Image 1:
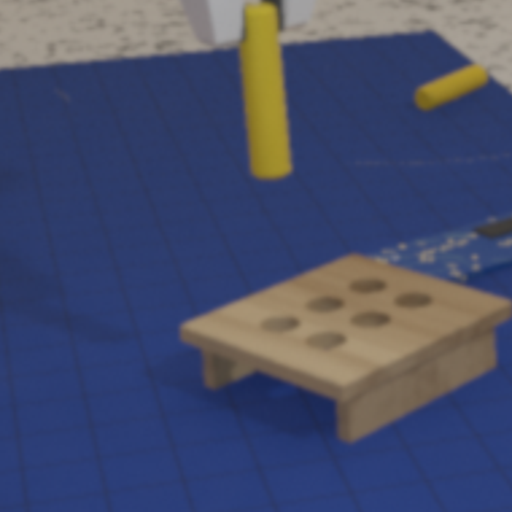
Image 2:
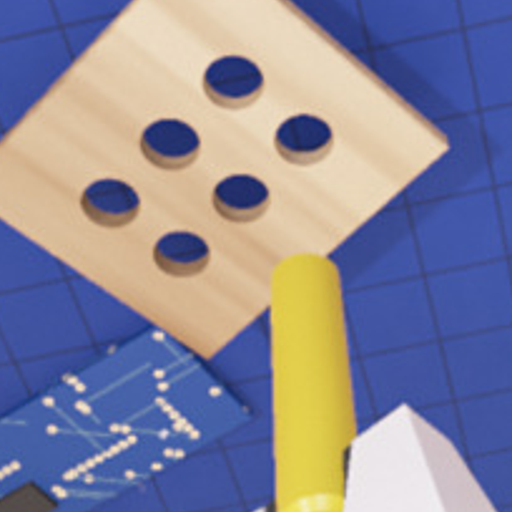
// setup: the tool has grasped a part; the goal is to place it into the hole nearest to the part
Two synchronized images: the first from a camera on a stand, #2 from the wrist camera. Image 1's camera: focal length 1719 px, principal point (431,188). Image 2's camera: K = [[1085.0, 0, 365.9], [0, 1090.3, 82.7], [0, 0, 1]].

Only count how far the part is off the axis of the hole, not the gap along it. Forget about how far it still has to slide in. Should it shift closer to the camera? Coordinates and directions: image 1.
No

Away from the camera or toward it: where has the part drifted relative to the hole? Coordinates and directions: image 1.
Toward it

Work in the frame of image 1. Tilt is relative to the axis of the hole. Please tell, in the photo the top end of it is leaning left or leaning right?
left

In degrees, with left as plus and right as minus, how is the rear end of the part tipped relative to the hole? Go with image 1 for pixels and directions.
+2°

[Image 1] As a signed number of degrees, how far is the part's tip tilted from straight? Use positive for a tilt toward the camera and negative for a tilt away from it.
+3°
